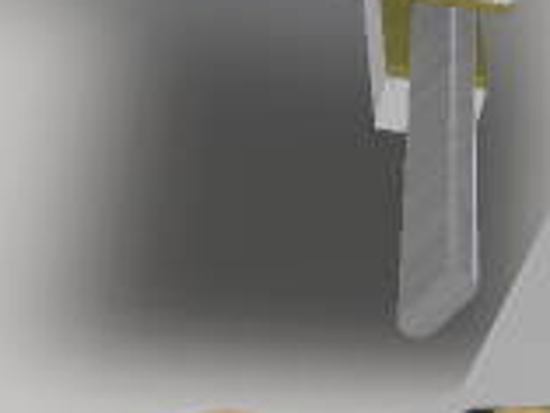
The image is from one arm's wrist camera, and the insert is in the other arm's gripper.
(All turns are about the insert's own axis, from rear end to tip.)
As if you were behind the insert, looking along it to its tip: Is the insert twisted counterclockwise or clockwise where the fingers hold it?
counterclockwise
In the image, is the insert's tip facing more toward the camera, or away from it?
toward
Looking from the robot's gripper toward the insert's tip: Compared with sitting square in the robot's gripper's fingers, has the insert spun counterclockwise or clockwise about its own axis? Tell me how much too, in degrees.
27° counterclockwise
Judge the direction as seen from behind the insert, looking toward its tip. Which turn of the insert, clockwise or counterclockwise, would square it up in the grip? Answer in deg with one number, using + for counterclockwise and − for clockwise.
-27
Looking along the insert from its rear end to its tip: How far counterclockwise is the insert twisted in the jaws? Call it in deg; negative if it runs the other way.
27
